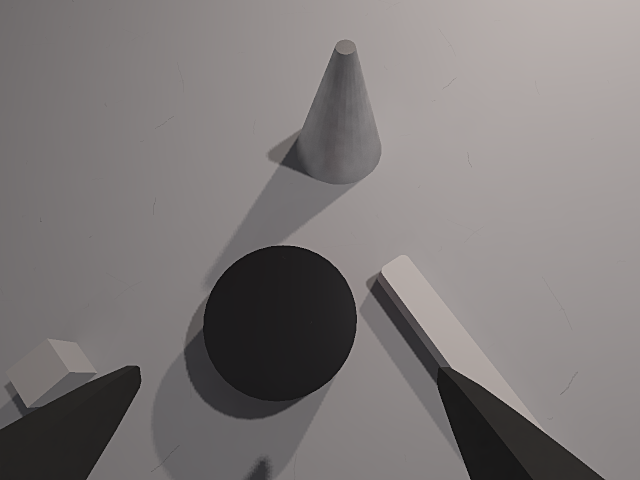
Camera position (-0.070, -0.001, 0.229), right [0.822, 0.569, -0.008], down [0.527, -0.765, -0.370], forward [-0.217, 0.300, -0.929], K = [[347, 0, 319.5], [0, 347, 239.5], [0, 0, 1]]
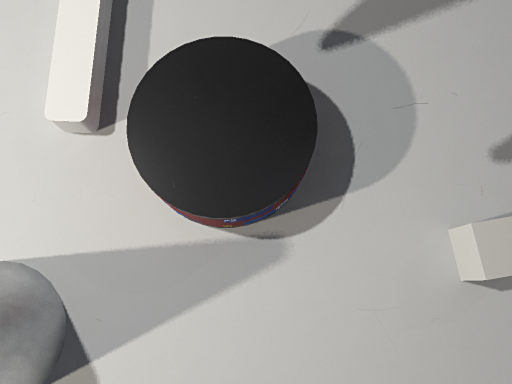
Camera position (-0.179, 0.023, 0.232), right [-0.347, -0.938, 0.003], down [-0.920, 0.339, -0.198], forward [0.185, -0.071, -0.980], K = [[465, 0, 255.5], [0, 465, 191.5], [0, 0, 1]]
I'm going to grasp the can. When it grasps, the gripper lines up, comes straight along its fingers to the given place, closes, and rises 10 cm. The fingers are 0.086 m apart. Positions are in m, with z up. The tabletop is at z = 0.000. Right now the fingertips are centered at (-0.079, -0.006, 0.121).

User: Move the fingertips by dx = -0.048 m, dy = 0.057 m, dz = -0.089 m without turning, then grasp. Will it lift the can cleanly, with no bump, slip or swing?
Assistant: No.

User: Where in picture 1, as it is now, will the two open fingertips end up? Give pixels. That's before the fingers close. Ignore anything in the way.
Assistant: (223, 245) and (365, 245)

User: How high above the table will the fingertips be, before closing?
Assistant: 0.033 m
